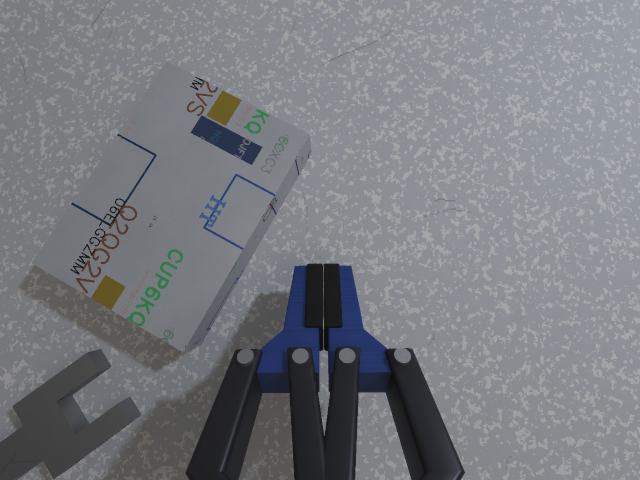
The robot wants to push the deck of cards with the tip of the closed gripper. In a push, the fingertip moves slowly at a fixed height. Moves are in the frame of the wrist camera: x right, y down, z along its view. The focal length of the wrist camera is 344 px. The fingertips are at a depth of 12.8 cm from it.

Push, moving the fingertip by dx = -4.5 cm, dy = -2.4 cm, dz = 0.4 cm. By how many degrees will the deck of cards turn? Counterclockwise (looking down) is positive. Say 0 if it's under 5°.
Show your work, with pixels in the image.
The push goes from [323, 276] to [205, 213].
In the image, it goes mostly left.
The center of mass is at [184, 203]. Projected to the push's height, it's at [178, 200].
The push's line passes through the center of mass.
Pushing left, through the center of mass, slides it with almost no turn.
Answer: 0
